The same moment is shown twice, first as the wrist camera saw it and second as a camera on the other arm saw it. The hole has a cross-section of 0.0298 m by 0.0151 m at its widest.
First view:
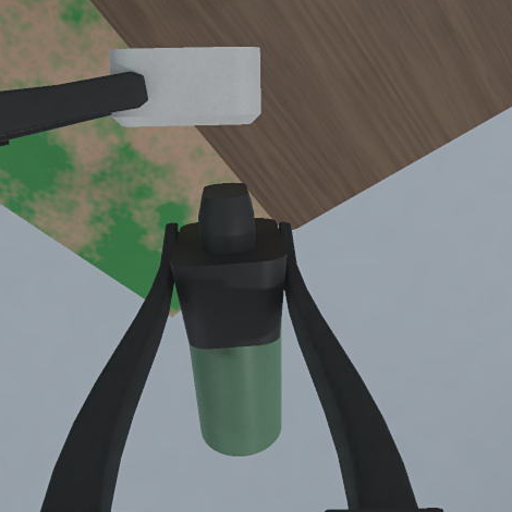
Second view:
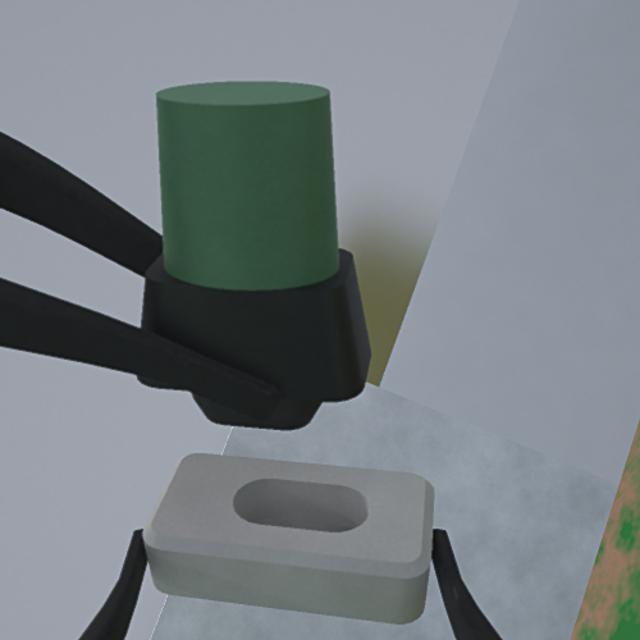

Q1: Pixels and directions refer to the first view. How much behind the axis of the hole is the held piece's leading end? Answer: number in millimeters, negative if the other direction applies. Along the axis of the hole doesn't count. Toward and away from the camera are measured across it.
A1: -10
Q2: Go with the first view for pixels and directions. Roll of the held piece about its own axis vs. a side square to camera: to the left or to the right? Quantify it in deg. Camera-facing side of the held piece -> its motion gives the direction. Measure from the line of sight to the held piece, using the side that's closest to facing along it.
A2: left, 1°
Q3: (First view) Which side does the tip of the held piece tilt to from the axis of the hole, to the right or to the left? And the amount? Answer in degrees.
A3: left, 3°
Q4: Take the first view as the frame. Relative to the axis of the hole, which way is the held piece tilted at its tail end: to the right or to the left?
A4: right
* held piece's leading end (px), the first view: (224, 190)
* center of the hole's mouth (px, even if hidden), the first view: (192, 119)
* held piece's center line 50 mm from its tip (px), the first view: (238, 381)
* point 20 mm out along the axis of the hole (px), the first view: (195, 194)
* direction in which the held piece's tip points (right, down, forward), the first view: [-0.07, -0.99, -0.12]
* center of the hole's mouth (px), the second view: (300, 504)
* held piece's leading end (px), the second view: (258, 413)
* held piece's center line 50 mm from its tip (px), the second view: (246, 167)
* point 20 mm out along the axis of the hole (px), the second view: (298, 429)
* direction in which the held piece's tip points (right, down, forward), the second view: [0.02, 0.81, 0.59]
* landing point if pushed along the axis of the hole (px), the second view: (262, 476)
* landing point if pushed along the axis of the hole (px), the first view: (223, 120)
